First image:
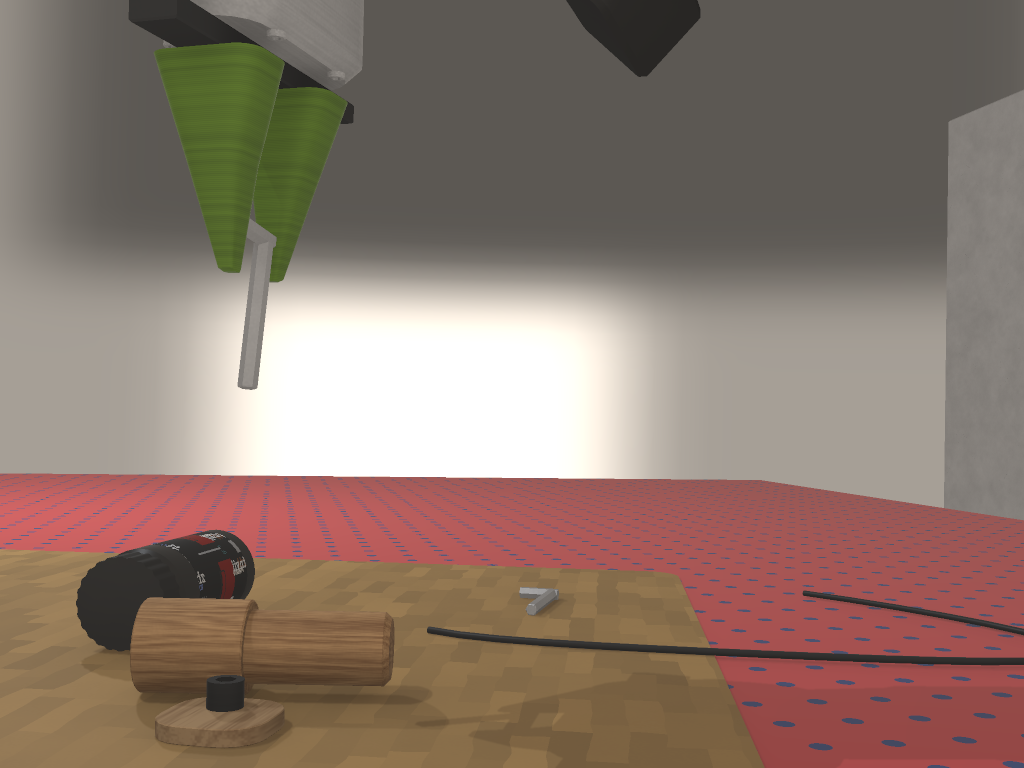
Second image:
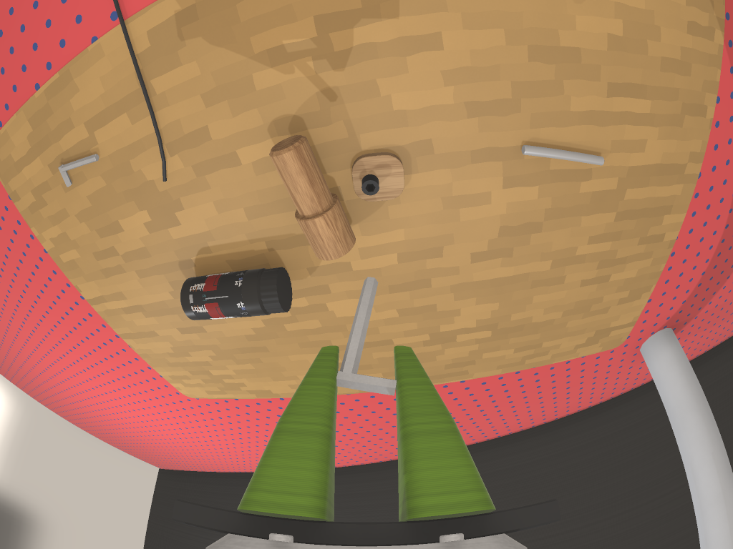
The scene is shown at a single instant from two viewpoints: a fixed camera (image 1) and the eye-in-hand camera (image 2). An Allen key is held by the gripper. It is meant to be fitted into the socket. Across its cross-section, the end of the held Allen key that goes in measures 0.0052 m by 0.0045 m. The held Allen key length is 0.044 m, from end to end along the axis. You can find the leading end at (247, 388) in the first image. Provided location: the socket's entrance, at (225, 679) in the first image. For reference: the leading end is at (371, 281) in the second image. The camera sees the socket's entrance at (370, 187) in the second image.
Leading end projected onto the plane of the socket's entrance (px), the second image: (369, 182)
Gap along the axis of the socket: 77 mm
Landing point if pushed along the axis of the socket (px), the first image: (239, 680)
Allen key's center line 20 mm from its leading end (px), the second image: (360, 323)
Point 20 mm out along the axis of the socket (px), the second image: (370, 207)
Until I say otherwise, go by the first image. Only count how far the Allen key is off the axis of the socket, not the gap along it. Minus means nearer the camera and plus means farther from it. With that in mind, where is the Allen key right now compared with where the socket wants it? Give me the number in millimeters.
-2 mm
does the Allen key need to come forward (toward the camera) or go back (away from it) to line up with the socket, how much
back, 2 mm
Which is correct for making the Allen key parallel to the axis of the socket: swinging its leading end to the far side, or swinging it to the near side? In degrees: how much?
10° to the far side
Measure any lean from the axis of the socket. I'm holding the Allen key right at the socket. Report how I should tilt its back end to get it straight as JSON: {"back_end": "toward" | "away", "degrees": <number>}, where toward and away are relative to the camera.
{"back_end": "toward", "degrees": 10}
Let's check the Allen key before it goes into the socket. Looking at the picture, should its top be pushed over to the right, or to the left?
Left
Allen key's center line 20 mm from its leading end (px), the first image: (255, 315)
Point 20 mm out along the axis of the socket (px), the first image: (228, 602)
